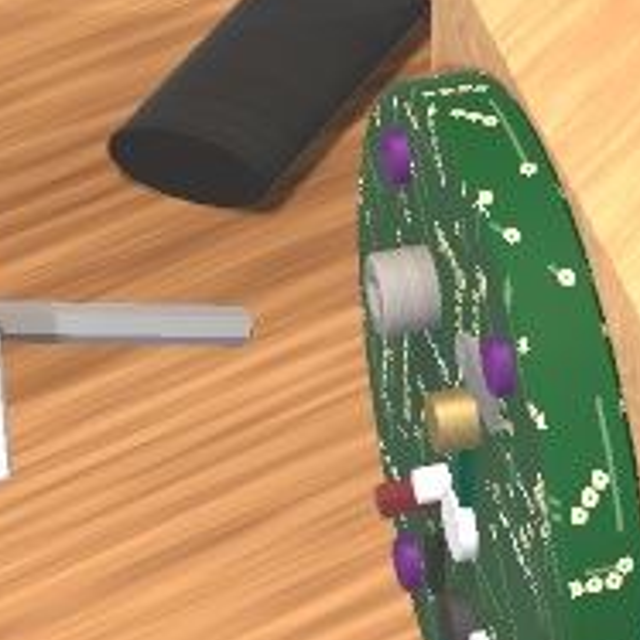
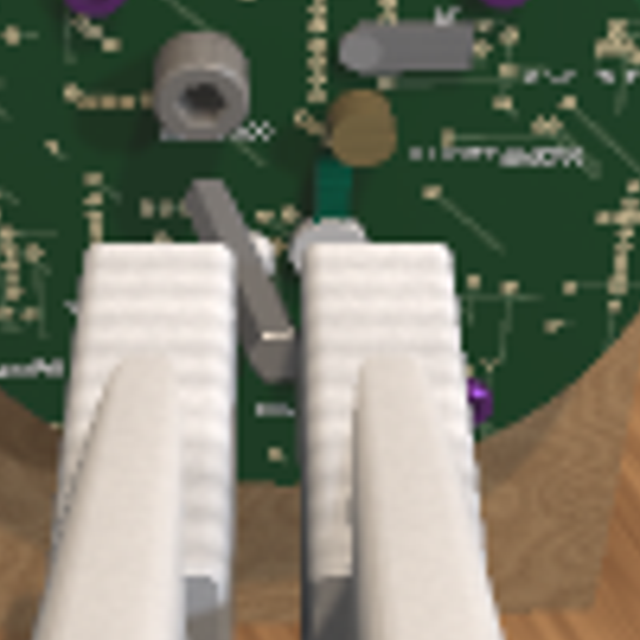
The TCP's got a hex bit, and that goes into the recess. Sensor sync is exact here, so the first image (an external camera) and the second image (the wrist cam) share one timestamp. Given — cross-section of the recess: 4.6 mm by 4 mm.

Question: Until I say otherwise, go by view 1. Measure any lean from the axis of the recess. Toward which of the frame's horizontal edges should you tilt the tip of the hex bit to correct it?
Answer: Toward the top edge

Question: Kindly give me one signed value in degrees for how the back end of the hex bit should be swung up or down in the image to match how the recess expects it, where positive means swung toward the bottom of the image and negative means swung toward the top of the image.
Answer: +10°

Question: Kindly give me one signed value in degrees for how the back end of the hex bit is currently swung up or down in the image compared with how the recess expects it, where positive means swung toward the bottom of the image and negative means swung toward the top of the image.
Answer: -10°

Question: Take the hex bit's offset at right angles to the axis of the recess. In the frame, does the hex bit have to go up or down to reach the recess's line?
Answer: It has to go up in the frame.

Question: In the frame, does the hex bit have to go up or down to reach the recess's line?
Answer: It has to go up in the frame.

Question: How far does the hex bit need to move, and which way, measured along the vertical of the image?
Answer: 1 mm toward the top

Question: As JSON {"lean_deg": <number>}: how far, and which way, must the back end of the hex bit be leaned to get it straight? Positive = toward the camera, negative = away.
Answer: {"lean_deg": -17}

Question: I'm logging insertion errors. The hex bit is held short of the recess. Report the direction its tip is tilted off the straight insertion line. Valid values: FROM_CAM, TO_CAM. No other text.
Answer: FROM_CAM
